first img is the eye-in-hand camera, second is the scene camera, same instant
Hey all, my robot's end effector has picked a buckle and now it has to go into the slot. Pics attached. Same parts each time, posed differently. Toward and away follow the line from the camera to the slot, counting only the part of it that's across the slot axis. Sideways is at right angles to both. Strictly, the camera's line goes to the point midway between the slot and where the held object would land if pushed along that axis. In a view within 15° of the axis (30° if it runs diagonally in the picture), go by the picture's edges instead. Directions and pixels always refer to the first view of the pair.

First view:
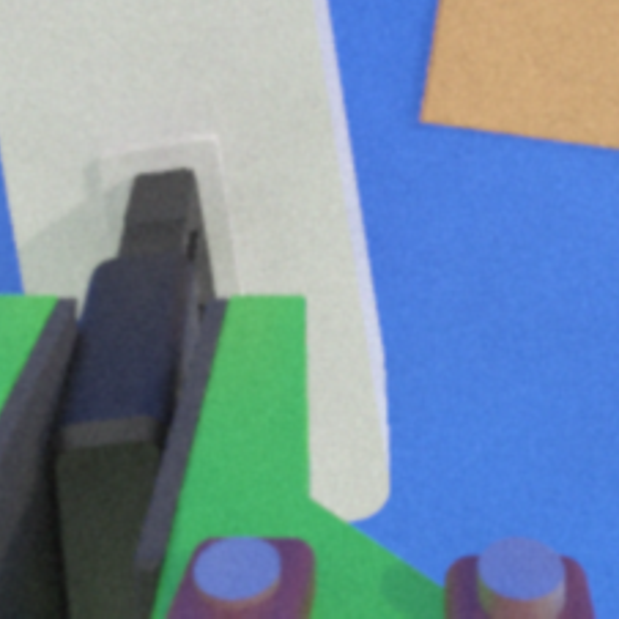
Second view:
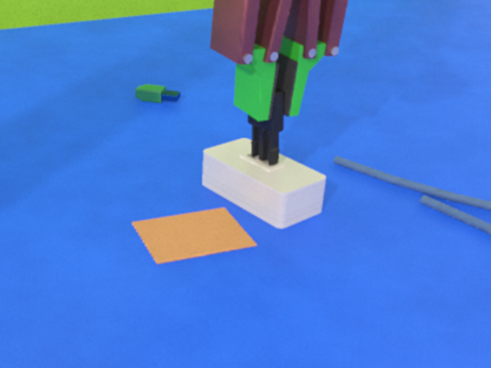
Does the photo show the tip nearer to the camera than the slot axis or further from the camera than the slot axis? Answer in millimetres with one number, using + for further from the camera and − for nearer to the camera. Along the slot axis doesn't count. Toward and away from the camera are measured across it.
-1.8

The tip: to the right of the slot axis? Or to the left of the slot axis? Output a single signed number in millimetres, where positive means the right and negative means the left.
-0.8

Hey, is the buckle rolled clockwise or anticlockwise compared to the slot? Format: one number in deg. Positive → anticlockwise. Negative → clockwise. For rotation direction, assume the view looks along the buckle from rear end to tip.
-5

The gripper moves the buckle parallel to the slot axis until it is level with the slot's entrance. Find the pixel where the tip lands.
[171, 243]

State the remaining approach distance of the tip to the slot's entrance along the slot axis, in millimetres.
0.7 mm

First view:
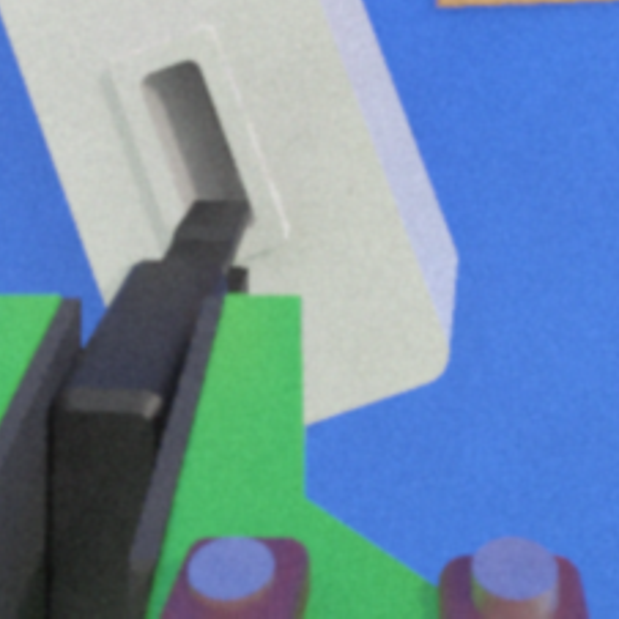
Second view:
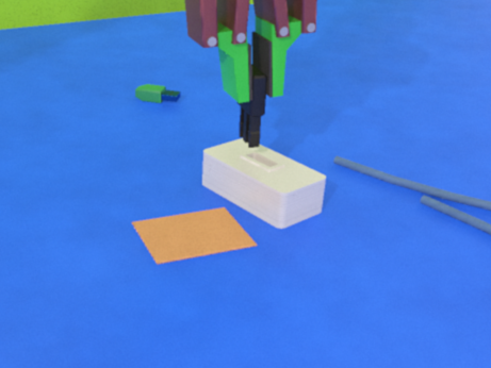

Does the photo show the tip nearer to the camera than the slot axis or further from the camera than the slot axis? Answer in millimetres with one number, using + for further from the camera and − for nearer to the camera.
7.1

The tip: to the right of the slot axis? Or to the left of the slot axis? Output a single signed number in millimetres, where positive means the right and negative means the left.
8.8

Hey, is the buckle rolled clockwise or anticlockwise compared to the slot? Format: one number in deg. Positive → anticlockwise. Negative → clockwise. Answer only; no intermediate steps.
-21

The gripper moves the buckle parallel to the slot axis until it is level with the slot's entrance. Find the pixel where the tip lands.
[235, 251]

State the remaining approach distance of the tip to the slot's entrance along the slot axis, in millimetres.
6.8 mm
